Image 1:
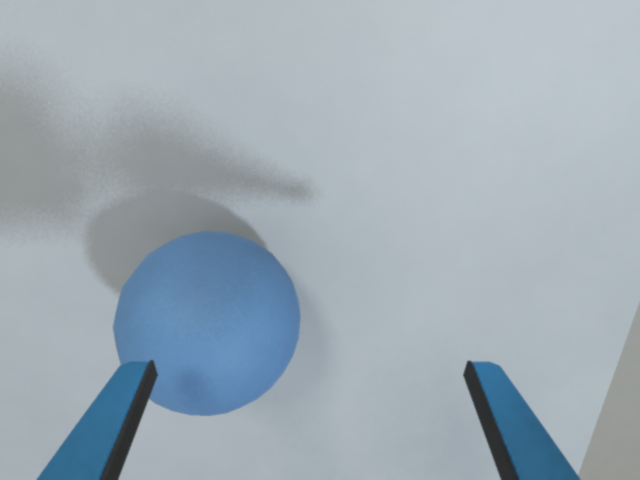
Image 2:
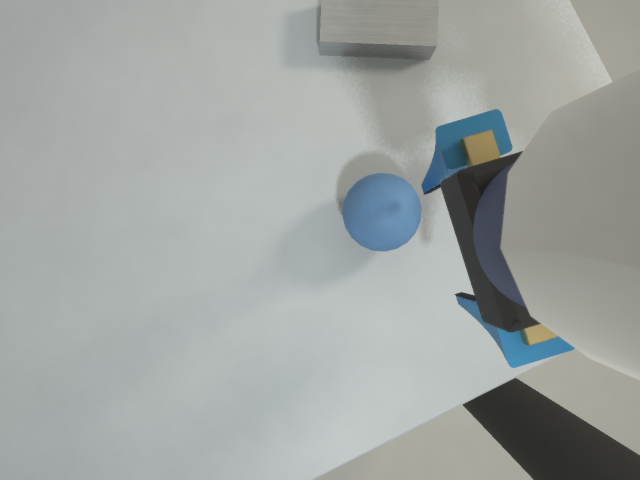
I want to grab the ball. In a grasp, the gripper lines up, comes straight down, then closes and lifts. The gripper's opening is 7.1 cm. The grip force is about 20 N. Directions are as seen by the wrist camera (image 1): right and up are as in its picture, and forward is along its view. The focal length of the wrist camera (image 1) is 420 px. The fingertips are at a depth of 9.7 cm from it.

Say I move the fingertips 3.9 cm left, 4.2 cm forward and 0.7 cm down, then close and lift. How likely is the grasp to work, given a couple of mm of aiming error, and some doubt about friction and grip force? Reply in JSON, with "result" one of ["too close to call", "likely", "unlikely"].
{"result": "too close to call"}

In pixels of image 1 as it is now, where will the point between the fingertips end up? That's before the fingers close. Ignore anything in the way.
(196, 348)

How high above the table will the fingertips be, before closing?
4.2 cm

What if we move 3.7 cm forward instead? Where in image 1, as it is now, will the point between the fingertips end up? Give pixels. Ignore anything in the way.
(313, 332)

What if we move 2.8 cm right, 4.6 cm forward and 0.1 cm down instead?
(397, 328)
